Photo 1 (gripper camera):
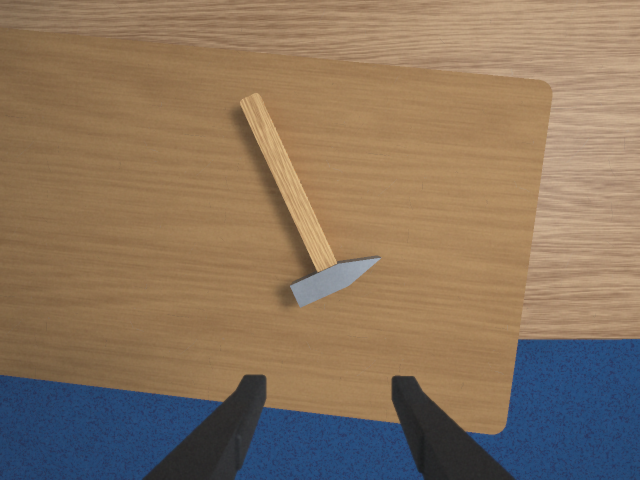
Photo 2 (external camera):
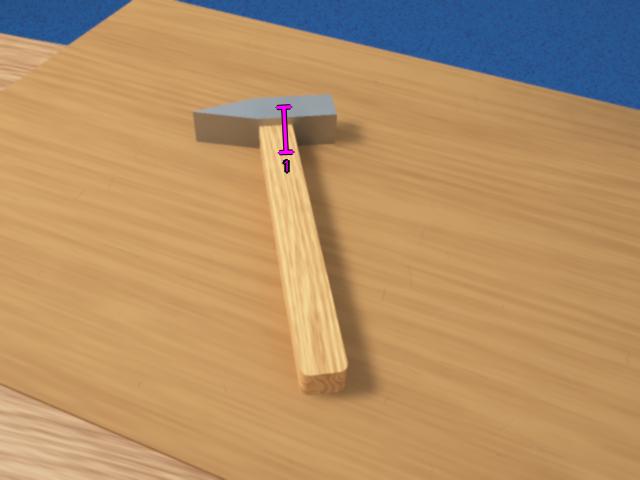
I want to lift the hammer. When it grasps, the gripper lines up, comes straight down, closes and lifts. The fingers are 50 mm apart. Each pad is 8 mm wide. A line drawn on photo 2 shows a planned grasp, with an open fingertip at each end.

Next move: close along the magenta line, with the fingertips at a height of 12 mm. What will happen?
A finger hits the hammer on the way in.

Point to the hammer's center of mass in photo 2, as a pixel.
(280, 133)
